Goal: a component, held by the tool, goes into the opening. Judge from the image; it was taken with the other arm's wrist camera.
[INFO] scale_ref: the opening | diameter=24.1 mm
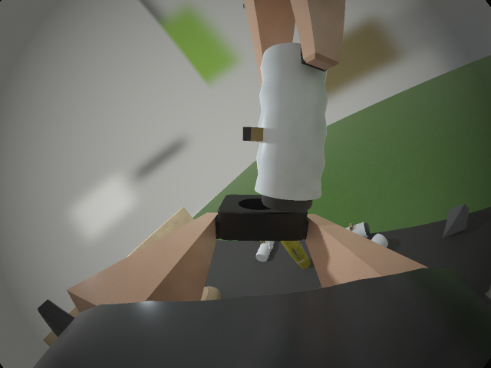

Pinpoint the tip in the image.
(286, 204)
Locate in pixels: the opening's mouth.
(258, 203)
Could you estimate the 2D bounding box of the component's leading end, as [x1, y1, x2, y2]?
[262, 197, 310, 212]
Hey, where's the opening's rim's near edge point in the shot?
(257, 209)
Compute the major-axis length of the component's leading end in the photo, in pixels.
48 px
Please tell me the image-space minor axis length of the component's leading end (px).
14 px
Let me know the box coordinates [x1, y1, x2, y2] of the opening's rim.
[238, 198, 279, 210]
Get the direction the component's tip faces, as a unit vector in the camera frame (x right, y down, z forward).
[-0.05, 0.98, 0.19]
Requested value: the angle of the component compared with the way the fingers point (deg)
0 degrees
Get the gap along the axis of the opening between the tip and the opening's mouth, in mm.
7 mm
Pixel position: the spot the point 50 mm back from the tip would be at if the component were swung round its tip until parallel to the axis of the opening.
(289, 94)
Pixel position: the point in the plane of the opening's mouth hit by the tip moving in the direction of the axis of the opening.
(285, 217)
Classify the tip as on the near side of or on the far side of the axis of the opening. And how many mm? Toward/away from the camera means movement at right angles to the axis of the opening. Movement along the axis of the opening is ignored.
near side, 22 mm
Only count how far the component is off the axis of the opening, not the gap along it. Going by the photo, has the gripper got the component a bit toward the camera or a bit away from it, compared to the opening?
A bit toward the camera, 22 mm.
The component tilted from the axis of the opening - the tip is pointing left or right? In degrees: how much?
left, 2 degrees
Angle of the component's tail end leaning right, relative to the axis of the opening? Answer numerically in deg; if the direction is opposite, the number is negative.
2
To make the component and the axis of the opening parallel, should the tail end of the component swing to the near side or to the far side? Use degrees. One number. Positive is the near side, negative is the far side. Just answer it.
0
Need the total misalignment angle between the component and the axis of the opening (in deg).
2 degrees
